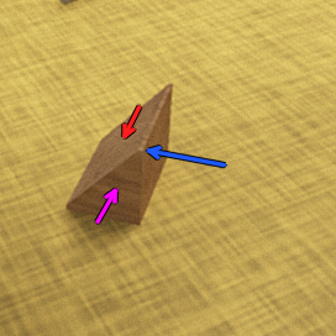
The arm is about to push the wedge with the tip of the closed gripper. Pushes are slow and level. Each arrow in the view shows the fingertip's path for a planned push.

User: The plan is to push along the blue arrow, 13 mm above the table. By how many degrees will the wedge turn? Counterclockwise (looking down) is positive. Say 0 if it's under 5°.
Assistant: 26
